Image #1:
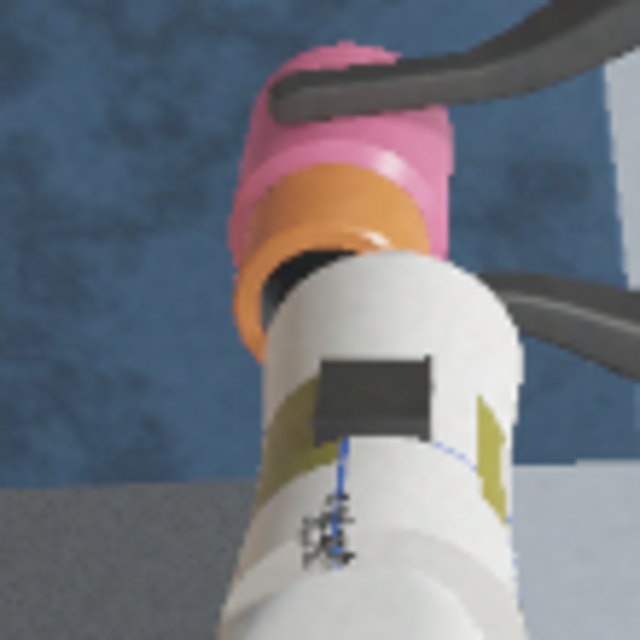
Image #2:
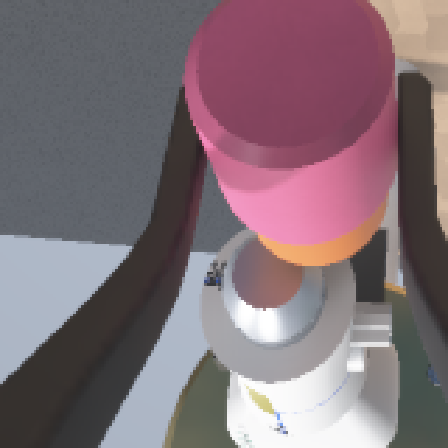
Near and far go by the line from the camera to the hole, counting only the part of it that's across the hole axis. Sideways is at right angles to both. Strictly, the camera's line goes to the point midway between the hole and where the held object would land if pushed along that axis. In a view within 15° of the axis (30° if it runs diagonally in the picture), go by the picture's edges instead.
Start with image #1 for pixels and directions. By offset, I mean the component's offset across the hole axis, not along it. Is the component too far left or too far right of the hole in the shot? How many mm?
Right, 5.3 mm
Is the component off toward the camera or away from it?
toward
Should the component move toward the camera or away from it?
away
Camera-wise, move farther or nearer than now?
Farther
